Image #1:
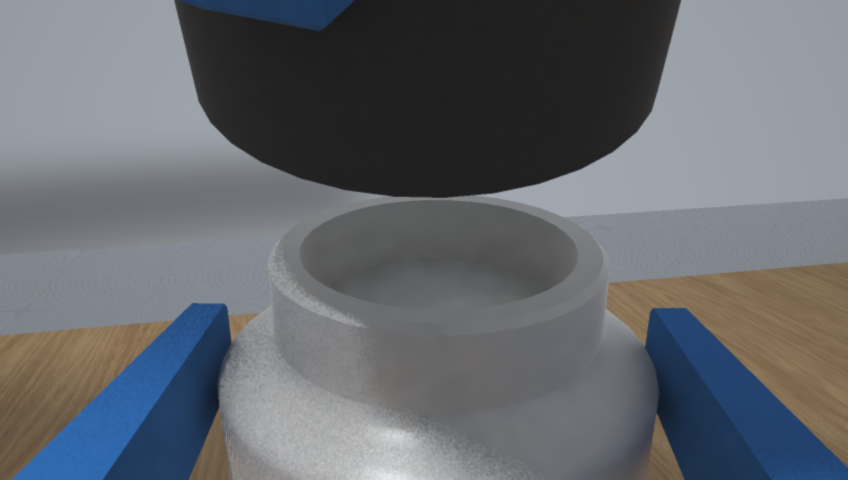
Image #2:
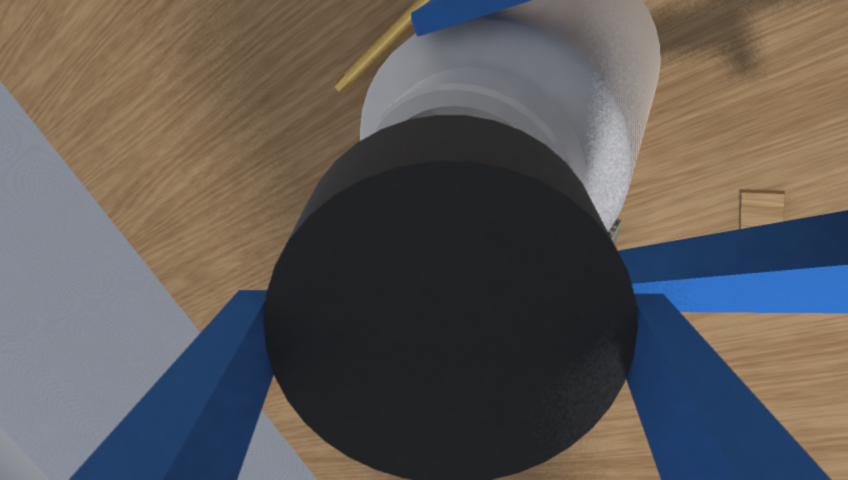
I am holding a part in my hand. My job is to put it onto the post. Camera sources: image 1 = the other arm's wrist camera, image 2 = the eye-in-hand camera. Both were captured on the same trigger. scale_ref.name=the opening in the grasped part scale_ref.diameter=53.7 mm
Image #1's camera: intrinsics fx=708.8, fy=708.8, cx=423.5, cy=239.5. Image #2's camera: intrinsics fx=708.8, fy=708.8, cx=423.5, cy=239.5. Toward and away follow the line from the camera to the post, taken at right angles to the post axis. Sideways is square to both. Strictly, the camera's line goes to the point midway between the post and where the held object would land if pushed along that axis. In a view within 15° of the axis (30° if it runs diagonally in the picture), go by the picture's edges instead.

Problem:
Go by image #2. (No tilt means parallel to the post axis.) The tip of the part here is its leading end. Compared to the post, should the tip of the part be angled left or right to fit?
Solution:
Right.

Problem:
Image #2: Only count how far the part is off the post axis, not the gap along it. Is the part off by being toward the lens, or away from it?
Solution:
Toward the lens, 4 mm.

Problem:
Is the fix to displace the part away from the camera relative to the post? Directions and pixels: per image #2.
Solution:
Yes

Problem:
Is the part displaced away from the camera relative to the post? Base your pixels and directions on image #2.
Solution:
No

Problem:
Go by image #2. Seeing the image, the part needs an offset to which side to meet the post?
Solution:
The left

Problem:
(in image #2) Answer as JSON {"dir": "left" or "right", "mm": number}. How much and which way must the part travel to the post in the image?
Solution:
{"dir": "left", "mm": 5}

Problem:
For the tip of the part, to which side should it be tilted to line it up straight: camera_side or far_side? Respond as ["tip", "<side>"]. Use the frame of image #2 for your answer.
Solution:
["tip", "camera_side"]

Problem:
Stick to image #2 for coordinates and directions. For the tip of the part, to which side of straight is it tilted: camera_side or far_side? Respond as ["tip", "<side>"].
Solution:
["tip", "far_side"]

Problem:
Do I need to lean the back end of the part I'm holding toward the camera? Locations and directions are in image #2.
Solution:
No.
